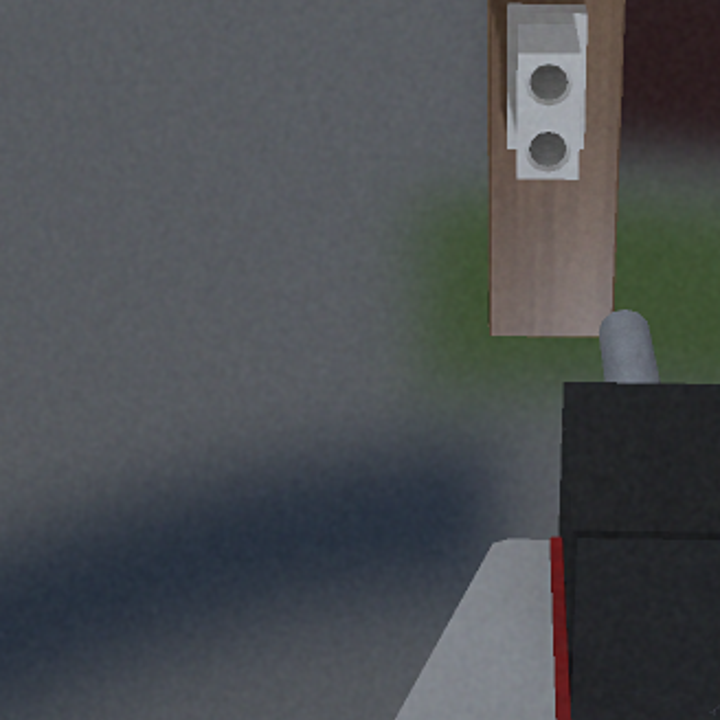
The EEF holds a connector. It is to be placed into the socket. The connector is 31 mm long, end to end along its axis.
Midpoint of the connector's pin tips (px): (621, 387)
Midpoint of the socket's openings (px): (548, 117)
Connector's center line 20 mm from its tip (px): (646, 557)
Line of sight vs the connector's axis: 37 degrees
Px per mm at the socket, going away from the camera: 5.6
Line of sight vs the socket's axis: 22 degrees
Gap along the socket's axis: 74 mm
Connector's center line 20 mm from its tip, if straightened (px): (646, 556)
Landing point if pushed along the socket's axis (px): (579, 104)
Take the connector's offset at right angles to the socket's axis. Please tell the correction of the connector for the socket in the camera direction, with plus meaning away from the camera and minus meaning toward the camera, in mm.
+2 mm
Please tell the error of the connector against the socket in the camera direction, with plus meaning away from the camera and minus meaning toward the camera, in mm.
-2 mm
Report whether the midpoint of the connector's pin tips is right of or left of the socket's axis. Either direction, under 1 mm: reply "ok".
Right
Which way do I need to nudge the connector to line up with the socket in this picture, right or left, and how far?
Left, 5 mm
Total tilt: 0 degrees
